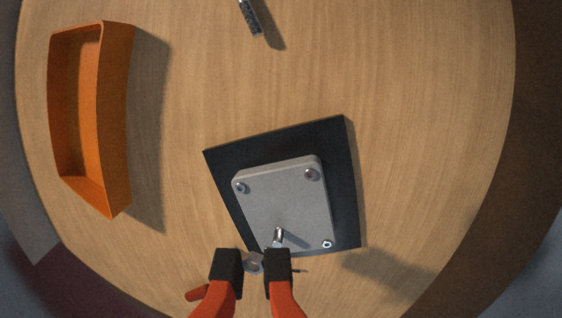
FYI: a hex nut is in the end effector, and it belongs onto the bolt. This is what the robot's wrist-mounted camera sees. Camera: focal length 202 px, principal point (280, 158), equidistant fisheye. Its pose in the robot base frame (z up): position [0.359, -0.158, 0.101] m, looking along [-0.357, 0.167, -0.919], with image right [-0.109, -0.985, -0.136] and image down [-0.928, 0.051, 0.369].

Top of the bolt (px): (276, 245)
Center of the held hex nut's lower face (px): (255, 259)
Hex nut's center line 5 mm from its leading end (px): (252, 266)
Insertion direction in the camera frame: [0.14, -0.37, 0.92]
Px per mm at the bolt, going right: 1.9
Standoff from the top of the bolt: 15 mm
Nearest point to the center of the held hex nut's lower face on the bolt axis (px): (271, 267)
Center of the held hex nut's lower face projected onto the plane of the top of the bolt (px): (262, 237)
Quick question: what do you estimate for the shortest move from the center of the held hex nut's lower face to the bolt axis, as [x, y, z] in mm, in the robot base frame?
[-5.6, -6.8, 0.0]
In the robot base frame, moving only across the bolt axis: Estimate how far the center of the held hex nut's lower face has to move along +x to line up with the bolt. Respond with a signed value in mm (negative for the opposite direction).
-6
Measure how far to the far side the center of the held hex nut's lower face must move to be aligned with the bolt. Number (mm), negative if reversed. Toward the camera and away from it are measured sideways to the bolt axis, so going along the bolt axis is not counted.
+3
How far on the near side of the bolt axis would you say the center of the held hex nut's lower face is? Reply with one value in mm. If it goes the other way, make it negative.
+3
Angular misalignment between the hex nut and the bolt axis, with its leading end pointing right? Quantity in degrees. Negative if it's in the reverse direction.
+5
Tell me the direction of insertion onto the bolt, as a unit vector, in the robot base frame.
[0.00, 0.00, -1.00]
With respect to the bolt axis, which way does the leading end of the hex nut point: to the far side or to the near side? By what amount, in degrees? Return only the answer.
Far side, 6°
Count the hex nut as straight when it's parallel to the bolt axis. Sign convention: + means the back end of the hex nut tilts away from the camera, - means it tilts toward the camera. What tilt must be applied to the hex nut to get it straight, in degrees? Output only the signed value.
+6
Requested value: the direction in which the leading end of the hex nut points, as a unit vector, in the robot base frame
[-0.13, -0.04, -0.99]
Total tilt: 8°
